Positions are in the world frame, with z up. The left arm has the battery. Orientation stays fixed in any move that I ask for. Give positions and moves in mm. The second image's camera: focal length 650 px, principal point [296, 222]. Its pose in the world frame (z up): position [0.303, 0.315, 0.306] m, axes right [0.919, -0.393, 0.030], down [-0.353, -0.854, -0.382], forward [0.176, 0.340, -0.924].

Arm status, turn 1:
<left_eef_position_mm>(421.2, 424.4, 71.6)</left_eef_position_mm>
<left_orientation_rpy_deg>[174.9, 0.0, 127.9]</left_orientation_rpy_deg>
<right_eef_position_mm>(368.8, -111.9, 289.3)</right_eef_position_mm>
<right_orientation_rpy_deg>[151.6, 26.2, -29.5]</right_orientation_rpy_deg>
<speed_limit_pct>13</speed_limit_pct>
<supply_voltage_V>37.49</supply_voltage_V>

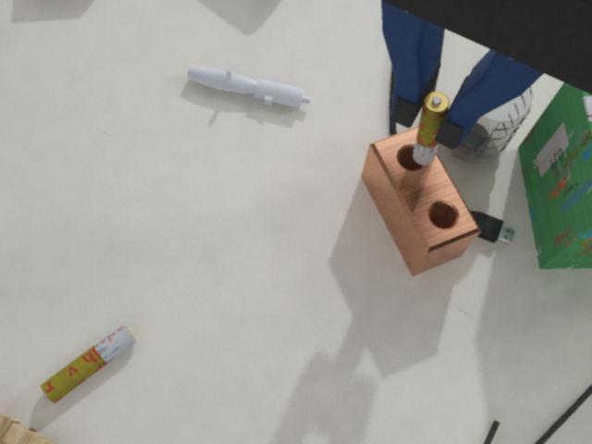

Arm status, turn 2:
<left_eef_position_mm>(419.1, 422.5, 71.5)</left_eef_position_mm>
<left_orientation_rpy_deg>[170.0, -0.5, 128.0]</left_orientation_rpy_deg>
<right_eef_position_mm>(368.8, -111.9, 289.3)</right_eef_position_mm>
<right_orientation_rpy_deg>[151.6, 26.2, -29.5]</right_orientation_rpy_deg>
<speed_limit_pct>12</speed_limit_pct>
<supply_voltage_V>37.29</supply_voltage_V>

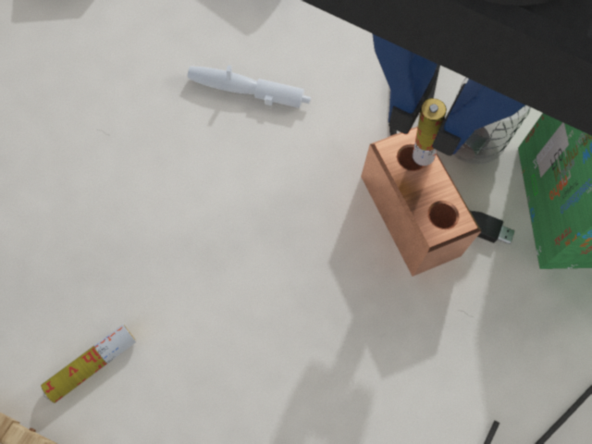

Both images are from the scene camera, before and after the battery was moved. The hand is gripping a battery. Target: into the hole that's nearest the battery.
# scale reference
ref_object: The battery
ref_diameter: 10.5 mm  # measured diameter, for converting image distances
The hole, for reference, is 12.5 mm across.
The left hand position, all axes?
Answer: (419.1, 422.5, 71.5)
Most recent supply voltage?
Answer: 37.29 V
